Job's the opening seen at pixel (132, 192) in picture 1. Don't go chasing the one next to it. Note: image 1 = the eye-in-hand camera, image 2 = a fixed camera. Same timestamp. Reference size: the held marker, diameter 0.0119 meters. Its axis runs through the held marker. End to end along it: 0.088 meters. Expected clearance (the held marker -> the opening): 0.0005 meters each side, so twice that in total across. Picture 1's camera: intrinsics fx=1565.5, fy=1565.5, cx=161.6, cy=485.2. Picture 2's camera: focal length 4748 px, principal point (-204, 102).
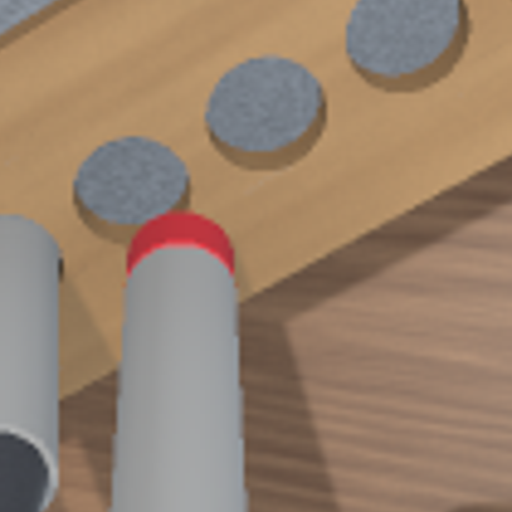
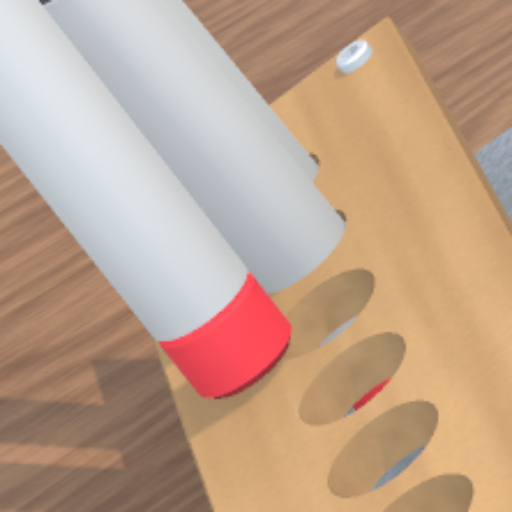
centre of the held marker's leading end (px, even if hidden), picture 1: (180, 255)
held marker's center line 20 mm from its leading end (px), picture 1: (179, 349)
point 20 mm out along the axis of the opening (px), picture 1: (140, 280)
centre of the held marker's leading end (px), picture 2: (249, 365)
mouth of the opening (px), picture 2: (323, 313)
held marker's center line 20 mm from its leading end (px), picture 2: (135, 220)
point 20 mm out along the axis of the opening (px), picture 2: (207, 174)
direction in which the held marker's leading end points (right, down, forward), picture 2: [0.61, 0.75, 0.25]
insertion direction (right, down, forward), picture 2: [0.62, 0.72, 0.31]
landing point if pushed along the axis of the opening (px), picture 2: (252, 369)
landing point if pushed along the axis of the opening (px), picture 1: (180, 253)
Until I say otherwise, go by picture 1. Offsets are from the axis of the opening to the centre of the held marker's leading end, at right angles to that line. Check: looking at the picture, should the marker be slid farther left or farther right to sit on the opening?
Farther left
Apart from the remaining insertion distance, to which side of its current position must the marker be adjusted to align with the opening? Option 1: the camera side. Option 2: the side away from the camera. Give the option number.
1
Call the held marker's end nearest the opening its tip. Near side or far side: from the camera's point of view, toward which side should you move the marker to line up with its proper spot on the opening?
Near side
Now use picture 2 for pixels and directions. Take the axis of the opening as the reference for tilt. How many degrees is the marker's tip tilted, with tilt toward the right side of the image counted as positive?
-2°
